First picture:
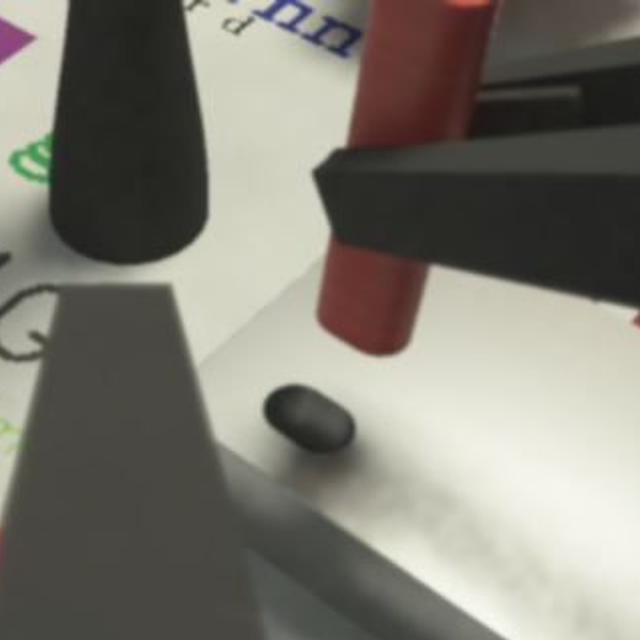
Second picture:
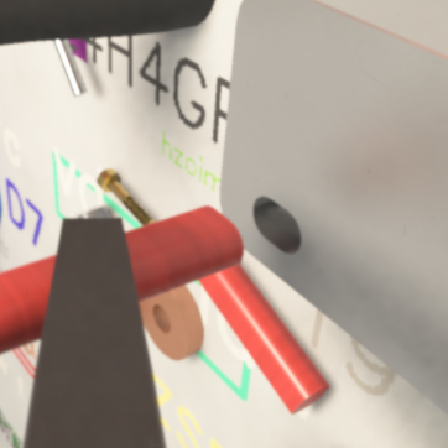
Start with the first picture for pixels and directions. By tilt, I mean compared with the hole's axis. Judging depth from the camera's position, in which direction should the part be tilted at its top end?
Toward the camera's position
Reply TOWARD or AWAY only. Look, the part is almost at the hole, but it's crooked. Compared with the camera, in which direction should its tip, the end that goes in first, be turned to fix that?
AWAY
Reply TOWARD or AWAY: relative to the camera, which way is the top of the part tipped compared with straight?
AWAY
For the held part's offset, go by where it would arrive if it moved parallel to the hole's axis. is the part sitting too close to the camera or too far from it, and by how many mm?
too far from the camera, 3.9 mm
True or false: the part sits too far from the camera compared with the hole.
True
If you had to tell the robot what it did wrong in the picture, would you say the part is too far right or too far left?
I'd say it's too far right.
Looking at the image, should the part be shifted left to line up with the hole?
Yes
